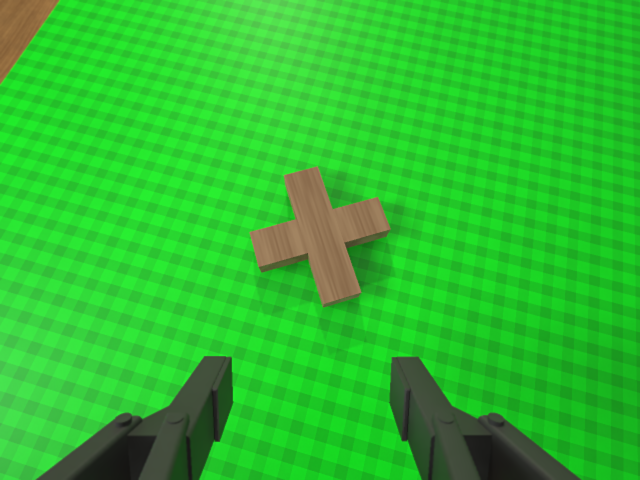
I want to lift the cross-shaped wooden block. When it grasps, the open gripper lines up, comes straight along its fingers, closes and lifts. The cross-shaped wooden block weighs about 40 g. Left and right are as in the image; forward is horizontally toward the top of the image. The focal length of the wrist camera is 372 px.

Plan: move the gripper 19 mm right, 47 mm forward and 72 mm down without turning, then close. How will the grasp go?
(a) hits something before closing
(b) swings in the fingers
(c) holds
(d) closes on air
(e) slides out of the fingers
d

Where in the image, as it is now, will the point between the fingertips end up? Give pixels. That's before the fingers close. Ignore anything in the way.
(341, 297)

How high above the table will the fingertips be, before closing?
21 mm

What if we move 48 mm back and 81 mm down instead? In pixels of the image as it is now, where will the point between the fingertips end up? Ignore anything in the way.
(311, 465)

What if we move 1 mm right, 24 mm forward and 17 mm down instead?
(314, 325)

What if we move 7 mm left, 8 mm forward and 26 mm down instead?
(297, 361)

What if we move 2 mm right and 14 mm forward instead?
(316, 344)

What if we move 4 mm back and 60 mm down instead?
(311, 385)

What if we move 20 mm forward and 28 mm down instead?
(312, 335)

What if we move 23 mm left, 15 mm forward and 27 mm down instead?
(264, 346)

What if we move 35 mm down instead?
(311, 378)
